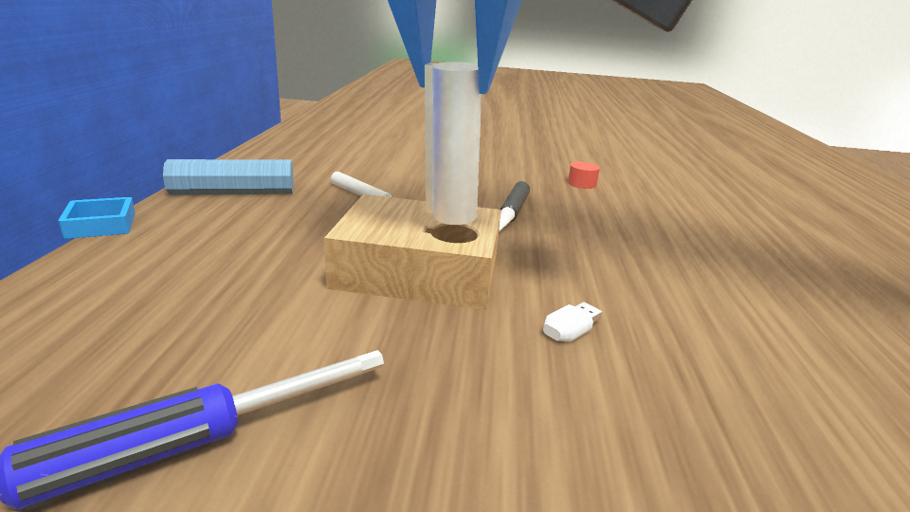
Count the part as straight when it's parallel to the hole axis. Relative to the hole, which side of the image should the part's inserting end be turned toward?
Left
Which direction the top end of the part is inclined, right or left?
It is inclined to the left.
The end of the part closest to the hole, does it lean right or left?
It leans right.
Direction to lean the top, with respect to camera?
Away from the camera.
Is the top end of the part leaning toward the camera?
Yes
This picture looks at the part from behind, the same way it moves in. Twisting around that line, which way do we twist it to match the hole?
Counterclockwise.
